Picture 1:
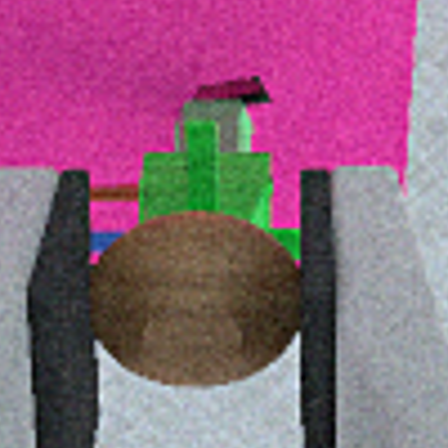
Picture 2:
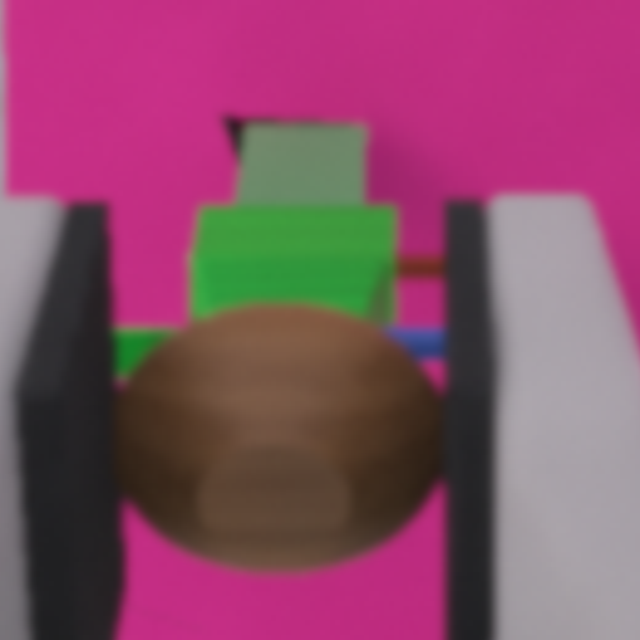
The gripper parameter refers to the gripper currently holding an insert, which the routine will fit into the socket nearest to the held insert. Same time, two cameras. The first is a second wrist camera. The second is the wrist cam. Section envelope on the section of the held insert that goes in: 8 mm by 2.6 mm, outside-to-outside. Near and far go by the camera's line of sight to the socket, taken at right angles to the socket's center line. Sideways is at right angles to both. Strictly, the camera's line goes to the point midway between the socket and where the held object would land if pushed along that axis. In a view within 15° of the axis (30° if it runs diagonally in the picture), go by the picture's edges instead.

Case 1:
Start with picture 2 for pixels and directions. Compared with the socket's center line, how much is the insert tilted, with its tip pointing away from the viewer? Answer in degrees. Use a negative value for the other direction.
14
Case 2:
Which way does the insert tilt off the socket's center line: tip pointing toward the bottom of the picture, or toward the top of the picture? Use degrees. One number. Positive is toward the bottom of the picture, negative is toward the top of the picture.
-20
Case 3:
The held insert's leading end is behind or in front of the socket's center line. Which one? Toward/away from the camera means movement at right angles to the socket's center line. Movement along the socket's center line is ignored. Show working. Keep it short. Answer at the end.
Picture 2: tip at [306, 140], socket at [285, 145]
Picture 1: tip at [213, 111], socket at [228, 95]
Let g be the gap along the axis, d the offset away from picture 2's camera, and s the offset downward in picture 2
s ≈ 0.1 mm
In picture 2 it looks -1.5 mm out along the axis: 0.39 g + 0.92 d = -1.5
In picture 1 it looks 0.6 mm out along the axis: 0.62 g + 0.06 d - 0.78 s = 0.6
Solving: g = 1.3 mm, d = -2.2 mm
Answer: In front
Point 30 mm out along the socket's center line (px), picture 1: [330, 268]
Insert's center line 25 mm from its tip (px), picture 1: [204, 208]
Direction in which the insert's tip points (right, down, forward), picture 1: [-0.04, -0.37, 0.93]
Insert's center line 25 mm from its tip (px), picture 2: [292, 294]
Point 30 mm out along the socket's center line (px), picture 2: [90, 209]
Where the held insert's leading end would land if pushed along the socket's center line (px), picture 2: [314, 137]
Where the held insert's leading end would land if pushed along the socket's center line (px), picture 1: [209, 104]
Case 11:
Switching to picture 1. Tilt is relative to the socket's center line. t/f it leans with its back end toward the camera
true
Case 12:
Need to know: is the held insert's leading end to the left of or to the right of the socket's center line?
Left
